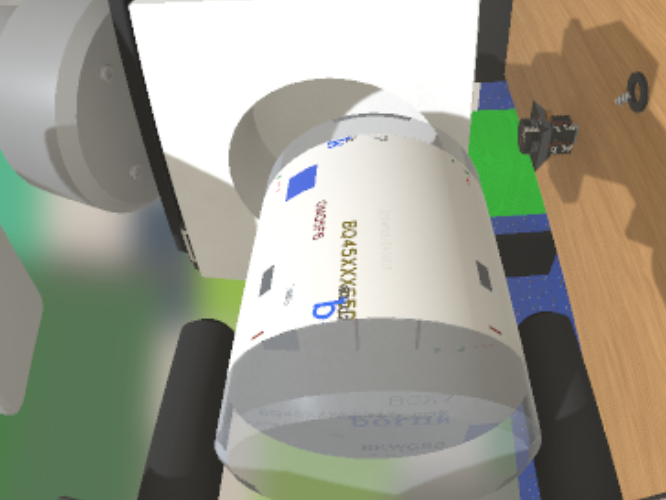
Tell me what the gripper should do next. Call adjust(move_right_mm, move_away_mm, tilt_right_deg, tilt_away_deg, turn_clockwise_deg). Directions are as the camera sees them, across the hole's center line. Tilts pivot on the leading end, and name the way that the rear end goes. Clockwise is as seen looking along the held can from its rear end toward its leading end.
adjust(-9.0, 4.9, -3, 1, 0)
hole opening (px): x=336, y=175
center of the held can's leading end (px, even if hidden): x=373, y=198
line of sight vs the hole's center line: 39 degrees
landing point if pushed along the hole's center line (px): x=375, y=163
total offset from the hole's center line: 10.3 mm
